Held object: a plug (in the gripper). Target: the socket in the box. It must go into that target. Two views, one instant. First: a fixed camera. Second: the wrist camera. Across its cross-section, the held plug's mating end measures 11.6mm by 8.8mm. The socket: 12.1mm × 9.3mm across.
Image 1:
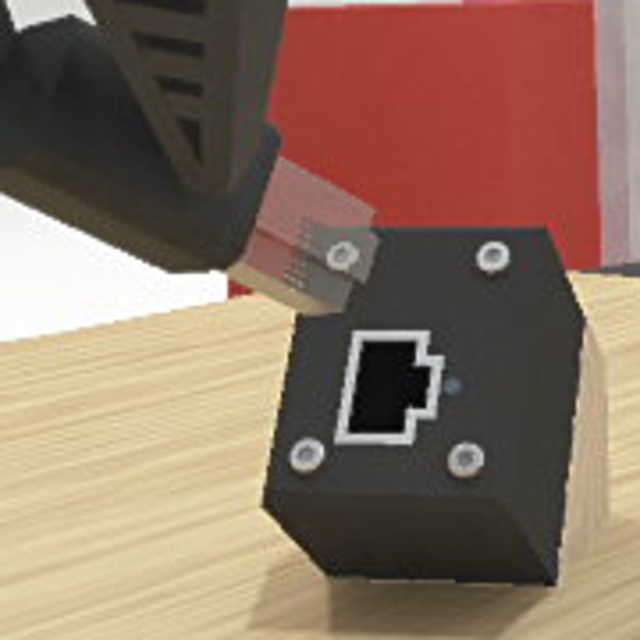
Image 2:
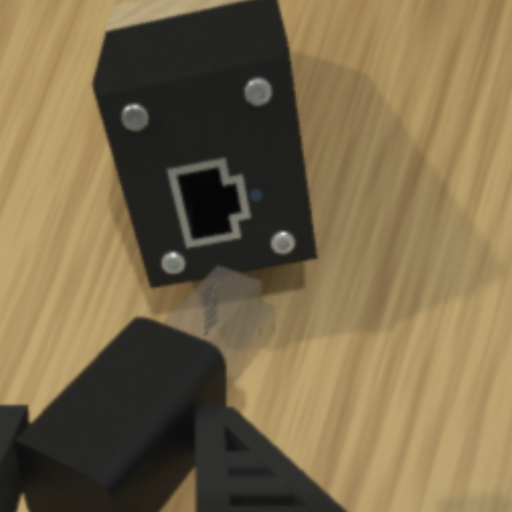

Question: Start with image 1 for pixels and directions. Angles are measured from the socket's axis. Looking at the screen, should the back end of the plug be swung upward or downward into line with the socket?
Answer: downward
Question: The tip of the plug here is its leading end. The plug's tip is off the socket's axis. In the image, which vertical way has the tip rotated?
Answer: Down
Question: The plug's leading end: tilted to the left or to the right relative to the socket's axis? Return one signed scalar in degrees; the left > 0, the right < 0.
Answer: -32
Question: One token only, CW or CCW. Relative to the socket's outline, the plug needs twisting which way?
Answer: CCW
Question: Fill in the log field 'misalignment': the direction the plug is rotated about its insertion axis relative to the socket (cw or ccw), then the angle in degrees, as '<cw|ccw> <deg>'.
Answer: cw 12
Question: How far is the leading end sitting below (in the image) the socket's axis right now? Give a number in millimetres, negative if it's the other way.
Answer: 1
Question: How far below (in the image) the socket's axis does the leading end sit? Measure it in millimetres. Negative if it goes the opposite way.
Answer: 1
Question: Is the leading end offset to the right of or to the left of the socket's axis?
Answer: right
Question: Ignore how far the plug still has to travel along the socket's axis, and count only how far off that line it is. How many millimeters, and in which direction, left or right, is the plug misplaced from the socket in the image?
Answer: 5 mm, right
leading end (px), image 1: (341, 262)
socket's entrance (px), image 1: (382, 386)
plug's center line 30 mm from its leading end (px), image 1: (99, 137)
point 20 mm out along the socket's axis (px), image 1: (332, 311)
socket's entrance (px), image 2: (205, 204)
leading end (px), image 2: (239, 306)
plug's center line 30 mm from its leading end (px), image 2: (113, 451)
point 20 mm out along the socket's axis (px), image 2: (205, 267)
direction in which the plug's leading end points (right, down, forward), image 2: [0.51, -0.64, 0.57]
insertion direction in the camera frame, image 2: [0.00, -0.65, 0.76]
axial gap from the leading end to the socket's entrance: 32 mm
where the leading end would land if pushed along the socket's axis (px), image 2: (233, 199)
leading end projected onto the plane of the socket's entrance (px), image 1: (420, 386)
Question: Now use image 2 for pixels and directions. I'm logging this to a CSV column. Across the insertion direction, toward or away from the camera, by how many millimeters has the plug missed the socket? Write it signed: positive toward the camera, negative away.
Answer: 1
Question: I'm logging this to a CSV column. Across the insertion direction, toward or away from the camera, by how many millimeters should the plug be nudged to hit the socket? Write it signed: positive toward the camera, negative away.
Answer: -1
